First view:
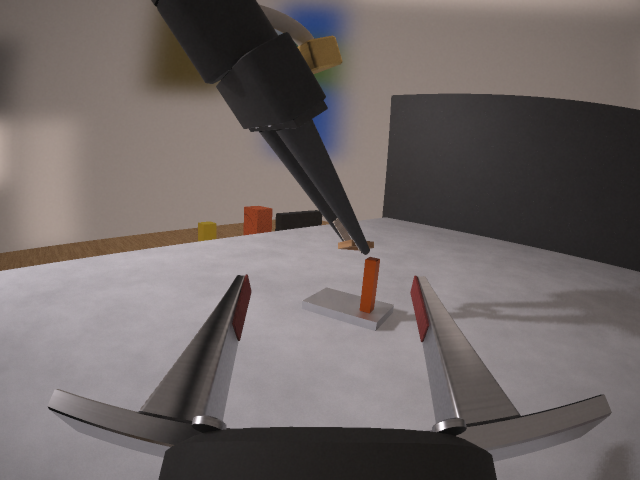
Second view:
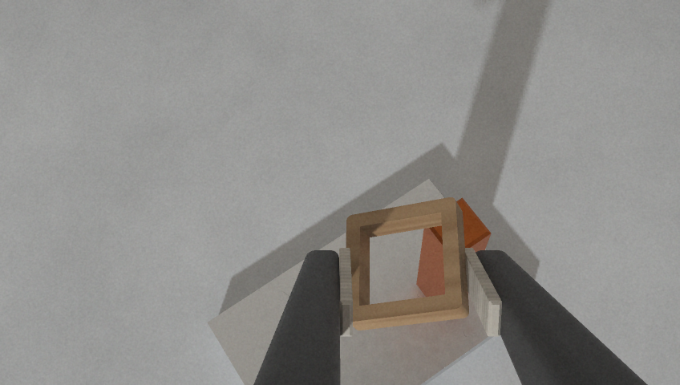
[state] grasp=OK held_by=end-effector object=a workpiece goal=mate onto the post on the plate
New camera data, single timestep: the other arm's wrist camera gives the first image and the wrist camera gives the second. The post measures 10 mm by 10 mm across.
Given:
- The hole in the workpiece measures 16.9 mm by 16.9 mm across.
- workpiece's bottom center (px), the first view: [355, 248]
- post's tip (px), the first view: [372, 258]
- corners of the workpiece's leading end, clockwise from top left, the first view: [337, 249], [351, 246], [374, 247], [359, 250]
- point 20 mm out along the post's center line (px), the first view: [375, 235]
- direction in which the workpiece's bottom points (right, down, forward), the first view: [-0.01, 0.99, -0.15]
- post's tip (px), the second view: [458, 226]
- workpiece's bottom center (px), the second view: [409, 269]
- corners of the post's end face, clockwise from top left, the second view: [429, 221], [461, 200], [486, 231], [454, 253]
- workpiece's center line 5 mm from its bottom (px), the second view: [401, 259]
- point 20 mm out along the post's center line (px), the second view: [467, 189]
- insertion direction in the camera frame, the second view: [0.06, 0.40, 0.92]
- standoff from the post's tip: 6.7 mm
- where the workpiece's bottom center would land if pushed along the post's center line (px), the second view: [408, 279]
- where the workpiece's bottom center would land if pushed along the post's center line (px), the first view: [355, 256]
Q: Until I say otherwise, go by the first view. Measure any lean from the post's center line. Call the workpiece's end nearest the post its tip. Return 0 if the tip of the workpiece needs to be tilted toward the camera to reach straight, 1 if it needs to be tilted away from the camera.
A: 1
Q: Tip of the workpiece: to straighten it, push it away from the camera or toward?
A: Away
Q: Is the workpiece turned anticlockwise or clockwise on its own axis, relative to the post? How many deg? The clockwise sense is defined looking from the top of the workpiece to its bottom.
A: 33° clockwise
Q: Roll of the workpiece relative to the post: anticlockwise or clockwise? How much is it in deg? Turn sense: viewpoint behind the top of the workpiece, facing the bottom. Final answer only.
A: 33° clockwise
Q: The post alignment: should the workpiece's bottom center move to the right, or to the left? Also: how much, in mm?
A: 15.5 mm right
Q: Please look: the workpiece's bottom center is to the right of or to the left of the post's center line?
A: left
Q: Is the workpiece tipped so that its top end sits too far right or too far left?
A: left
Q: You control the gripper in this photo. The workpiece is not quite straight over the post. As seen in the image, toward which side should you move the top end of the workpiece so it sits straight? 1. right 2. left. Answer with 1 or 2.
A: 1
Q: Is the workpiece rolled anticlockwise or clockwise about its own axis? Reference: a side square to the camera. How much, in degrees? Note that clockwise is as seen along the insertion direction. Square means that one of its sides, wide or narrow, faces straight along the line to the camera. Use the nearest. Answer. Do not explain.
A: 33° anticlockwise
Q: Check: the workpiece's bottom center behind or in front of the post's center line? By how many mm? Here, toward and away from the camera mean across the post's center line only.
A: 2.5 mm behind
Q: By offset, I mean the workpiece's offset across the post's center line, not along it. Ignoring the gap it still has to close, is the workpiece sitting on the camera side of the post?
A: No
